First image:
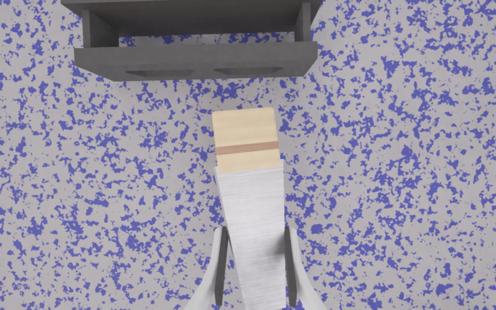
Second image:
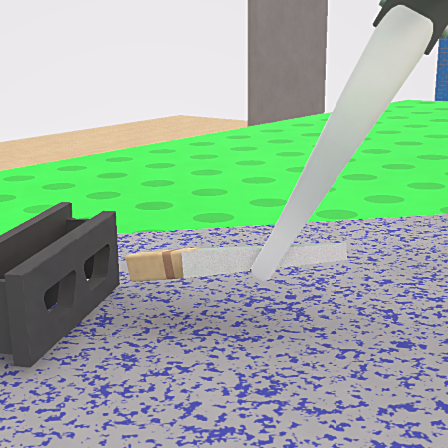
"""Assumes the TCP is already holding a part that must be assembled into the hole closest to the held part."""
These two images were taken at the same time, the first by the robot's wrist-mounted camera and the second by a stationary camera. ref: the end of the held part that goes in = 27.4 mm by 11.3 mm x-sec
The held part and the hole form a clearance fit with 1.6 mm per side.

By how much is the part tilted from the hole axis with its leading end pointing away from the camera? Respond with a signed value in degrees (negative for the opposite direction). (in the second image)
-4
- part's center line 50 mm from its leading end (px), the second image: [255, 257]
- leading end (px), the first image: [241, 111]
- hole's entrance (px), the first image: [248, 71]
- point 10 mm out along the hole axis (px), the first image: [249, 93]
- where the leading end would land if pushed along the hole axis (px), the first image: [240, 70]
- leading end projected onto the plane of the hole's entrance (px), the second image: [94, 264]
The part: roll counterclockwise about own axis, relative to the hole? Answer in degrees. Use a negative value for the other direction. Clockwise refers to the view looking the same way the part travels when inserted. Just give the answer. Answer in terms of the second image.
-13
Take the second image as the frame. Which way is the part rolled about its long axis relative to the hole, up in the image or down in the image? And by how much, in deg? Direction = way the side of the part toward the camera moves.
up, 13°
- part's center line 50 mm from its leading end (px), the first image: [254, 224]
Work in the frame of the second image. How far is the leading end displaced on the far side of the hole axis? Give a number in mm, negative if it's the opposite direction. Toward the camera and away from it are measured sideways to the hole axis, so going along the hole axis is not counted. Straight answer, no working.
-4.3
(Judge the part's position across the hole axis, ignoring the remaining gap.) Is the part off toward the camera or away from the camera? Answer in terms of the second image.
toward the camera
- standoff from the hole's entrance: 18.3 mm
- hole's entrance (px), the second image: [97, 268]
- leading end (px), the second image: [135, 266]
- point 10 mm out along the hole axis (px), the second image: [119, 269]
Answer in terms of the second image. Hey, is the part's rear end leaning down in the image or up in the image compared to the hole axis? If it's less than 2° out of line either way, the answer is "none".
up
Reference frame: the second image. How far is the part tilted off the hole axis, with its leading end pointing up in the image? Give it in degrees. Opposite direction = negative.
-7
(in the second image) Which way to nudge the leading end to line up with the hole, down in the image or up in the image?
down
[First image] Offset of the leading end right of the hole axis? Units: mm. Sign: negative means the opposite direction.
-3.7
